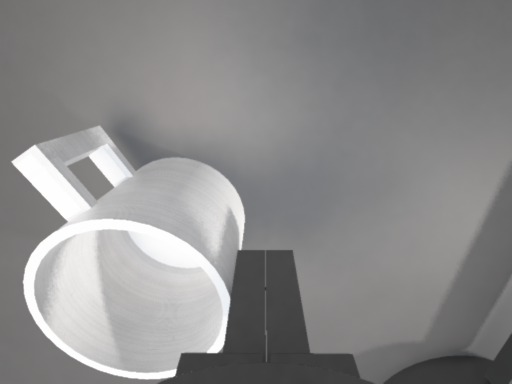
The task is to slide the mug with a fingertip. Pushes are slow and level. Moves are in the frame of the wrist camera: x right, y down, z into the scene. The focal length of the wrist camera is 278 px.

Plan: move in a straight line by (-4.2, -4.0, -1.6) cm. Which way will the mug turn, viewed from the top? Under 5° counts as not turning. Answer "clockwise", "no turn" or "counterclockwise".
counterclockwise

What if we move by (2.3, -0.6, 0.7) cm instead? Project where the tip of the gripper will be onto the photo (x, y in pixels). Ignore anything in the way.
(310, 243)

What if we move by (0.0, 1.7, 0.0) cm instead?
(265, 295)

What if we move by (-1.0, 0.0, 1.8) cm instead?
(245, 250)

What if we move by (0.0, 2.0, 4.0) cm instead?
(263, 274)

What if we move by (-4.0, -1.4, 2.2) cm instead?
(191, 223)

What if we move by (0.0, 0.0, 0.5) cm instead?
(264, 256)

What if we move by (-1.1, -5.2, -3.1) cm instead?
(236, 136)
